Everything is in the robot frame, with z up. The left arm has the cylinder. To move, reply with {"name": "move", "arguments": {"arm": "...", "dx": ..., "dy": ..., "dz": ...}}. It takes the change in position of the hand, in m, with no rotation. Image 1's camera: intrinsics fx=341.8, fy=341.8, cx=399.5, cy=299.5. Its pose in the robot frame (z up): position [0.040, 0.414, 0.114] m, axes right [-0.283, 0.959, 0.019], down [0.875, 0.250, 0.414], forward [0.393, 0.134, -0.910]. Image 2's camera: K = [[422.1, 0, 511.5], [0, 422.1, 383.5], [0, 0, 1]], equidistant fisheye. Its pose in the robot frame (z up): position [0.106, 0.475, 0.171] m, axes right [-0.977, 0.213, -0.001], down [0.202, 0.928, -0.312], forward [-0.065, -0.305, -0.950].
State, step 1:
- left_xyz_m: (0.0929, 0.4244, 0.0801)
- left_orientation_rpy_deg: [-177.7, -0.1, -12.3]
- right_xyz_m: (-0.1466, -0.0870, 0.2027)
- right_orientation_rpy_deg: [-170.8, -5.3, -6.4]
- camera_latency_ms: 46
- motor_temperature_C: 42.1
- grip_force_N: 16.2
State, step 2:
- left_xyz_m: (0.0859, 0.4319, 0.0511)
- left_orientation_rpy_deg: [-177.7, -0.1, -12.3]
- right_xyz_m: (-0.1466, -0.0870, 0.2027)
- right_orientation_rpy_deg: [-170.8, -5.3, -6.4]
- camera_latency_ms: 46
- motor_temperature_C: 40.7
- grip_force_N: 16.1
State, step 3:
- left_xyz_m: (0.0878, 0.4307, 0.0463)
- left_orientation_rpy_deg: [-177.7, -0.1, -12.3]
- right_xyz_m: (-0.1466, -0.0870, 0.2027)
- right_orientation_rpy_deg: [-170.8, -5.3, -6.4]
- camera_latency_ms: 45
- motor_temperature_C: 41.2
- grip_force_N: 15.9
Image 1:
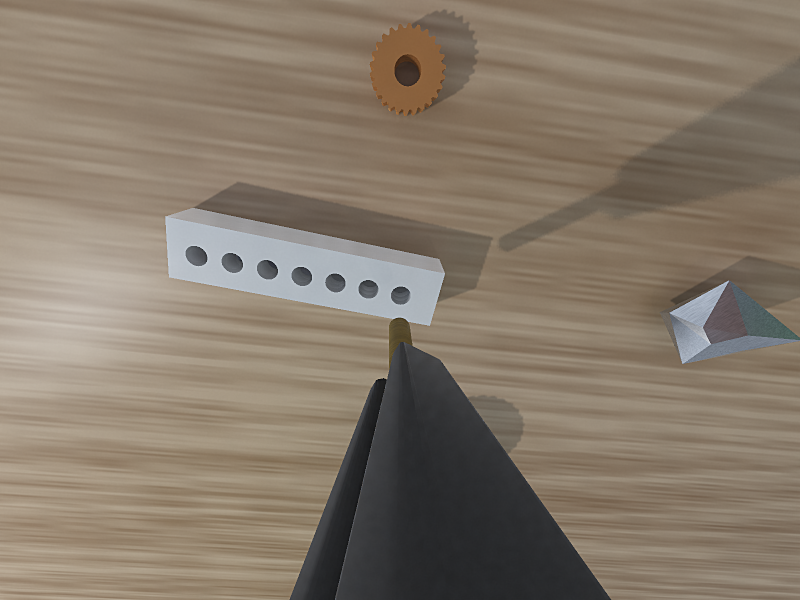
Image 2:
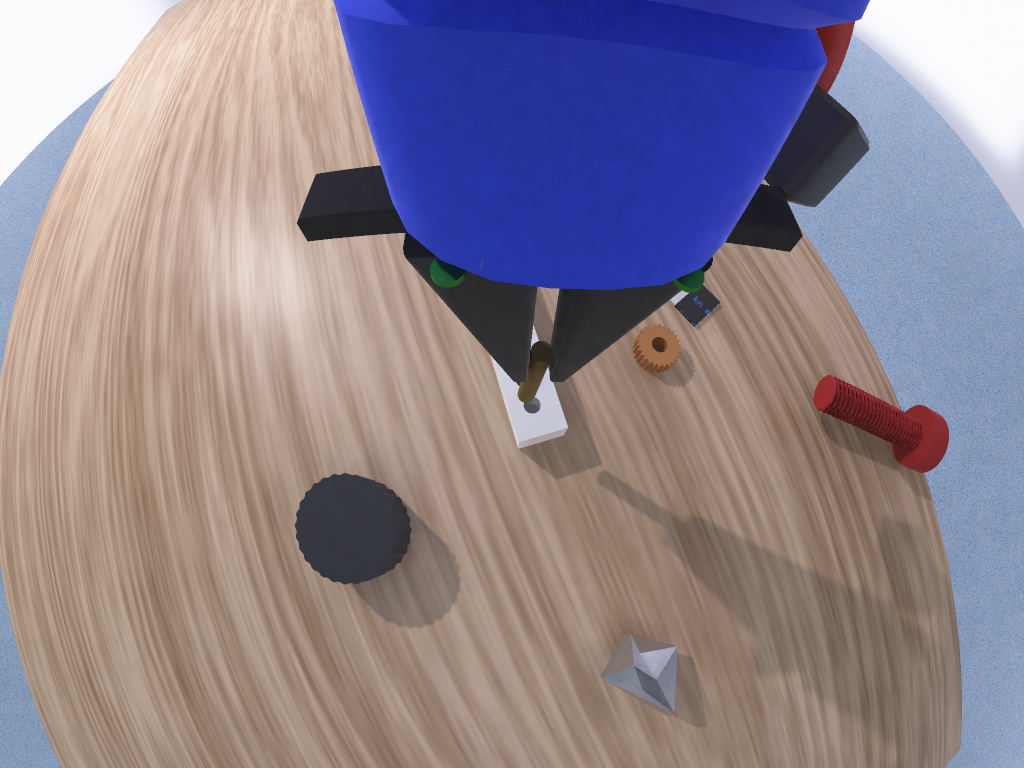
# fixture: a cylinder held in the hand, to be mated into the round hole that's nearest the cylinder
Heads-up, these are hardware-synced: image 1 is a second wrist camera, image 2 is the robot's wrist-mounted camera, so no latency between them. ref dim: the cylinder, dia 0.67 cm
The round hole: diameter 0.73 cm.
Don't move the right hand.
{"name": "move", "arguments": {"arm": "right", "dx": 0.0000, "dy": 0.0000, "dz": 0.0000}}

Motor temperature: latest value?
41.2 C

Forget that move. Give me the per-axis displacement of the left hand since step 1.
(-0.0051, 0.0063, -0.0338)
